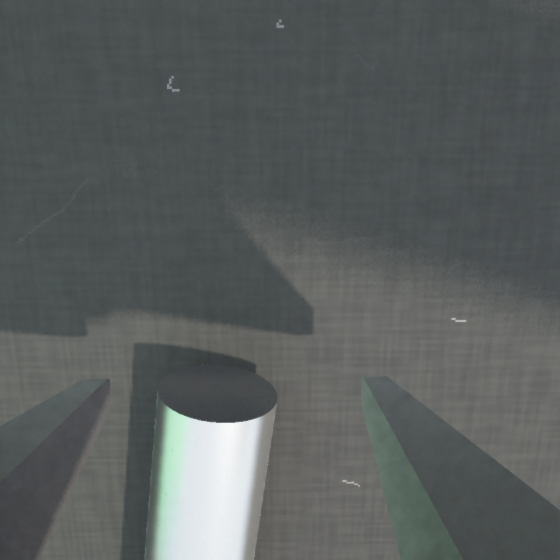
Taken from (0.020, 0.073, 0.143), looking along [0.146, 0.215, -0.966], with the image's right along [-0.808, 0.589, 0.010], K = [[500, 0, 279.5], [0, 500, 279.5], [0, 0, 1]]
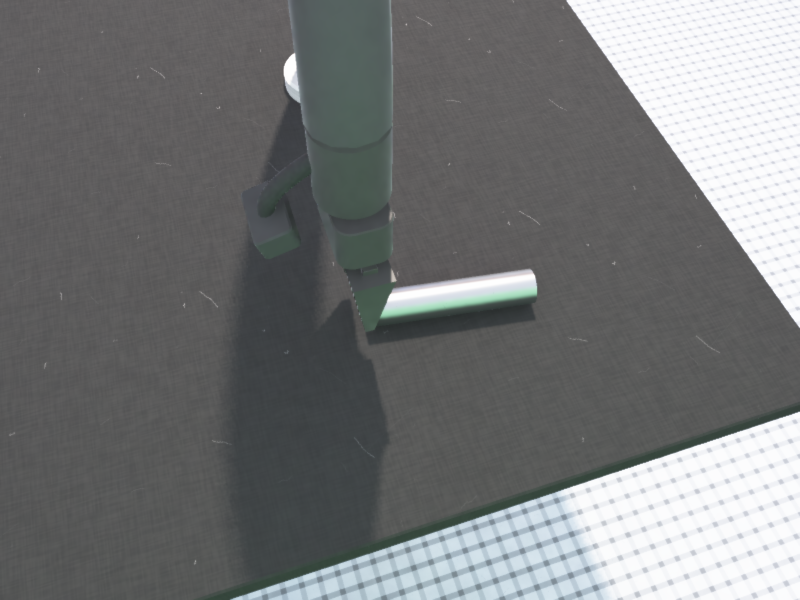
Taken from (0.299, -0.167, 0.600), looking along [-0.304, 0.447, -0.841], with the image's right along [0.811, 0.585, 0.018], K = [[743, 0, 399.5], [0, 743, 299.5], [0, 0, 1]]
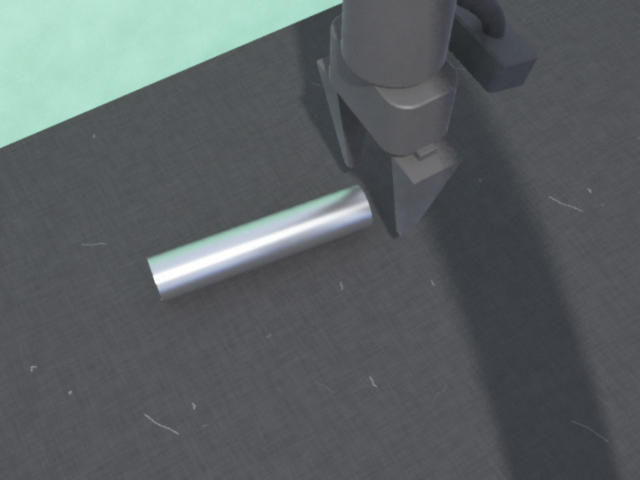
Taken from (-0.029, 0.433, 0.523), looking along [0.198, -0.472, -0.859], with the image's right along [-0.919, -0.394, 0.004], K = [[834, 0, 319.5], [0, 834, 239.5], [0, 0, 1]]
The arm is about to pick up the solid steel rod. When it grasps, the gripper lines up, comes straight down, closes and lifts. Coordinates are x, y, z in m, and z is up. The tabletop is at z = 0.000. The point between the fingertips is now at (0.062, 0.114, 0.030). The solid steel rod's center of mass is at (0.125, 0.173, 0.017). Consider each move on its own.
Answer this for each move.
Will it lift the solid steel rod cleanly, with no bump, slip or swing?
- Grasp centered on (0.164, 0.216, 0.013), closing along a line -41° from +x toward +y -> No.
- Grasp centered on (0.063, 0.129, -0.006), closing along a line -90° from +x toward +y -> No.
